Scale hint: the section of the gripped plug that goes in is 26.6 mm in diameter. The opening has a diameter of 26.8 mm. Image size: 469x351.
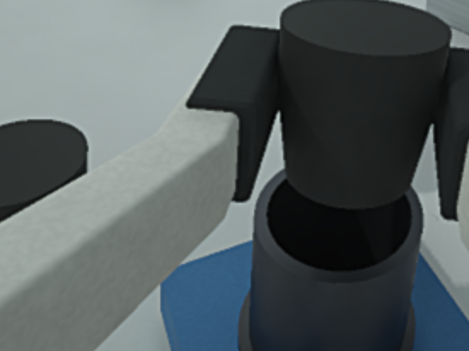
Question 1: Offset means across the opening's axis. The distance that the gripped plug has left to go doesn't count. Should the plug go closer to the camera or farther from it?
Farther
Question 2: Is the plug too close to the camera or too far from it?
Too close
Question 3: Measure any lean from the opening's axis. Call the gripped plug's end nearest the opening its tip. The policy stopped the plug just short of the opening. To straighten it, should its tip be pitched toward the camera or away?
Its tip should be pitched away from the camera.
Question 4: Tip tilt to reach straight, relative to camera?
9° away from the camera.
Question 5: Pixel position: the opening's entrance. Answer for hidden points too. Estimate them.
(340, 210)
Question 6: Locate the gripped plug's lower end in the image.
(349, 169)
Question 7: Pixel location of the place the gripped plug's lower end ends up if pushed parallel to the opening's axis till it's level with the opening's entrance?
(343, 226)
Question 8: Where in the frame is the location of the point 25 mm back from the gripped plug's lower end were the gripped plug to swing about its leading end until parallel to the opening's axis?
(363, 42)
